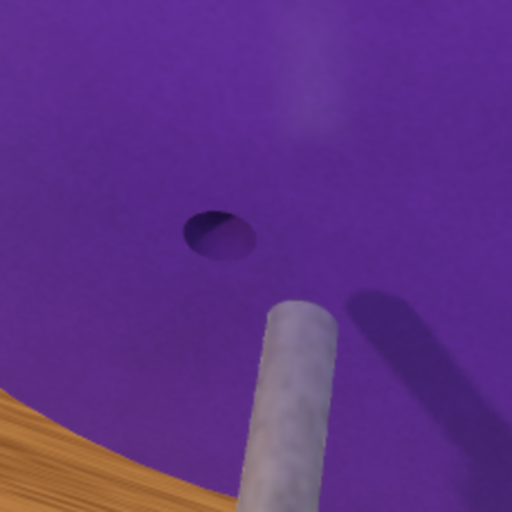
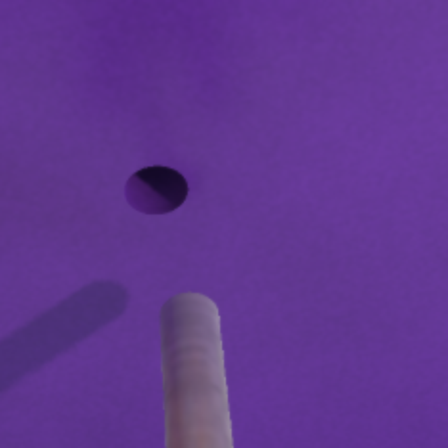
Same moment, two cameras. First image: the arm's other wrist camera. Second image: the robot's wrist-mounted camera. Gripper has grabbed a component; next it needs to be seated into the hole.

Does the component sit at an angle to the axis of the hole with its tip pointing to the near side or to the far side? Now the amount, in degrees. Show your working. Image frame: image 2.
Tip at x=188, y=310
10 mm back along its center line: x=195, y=400
If it were straight, that would be at x=198, y=405
The difference has a component of 5.1 px to the near side
At about 7.85 px/mm, that's 5.1 / 7.85 = 0.6 mm
Its tail end leans asin(0.6 / 10) = 3° that way, so its tip points to the far side
Answer: 3° to the far side

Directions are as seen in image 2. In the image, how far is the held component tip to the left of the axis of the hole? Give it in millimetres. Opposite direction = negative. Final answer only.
-2.0

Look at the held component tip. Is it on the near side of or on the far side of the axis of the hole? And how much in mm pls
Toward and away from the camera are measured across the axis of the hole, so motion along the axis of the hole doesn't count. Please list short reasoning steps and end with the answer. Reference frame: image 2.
Image 2: tip at x=188, y=310, hole at x=156, y=190
Image 1: tip at x=303, y=317, hole at x=219, y=236
Let g be the gap along the axis, d the offset away from image 2's camera, and s the offset to the right in image 2
s ≈ 2.0 mm
In image 2 it looks 10.9 mm out along the axis: 0.7 g + 0.71 d - 0.01 s = 10.9
In image 1 it looks 7.4 mm across the axis (right is positive): 1.0 d - 0.03 s = 7.4
Solving: g = 8.0 mm, d = 7.5 mm
Answer: 7.5 mm to the far side
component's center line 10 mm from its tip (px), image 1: x=287, y=436
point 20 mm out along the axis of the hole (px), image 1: x=190, y=462
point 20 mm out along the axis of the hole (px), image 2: x=171, y=368
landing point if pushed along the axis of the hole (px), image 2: x=181, y=244
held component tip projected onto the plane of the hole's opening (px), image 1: x=309, y=233

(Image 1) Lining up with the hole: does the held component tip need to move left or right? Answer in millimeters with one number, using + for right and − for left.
-7.5

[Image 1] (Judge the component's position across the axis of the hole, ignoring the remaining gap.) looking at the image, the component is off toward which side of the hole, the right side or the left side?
the right side
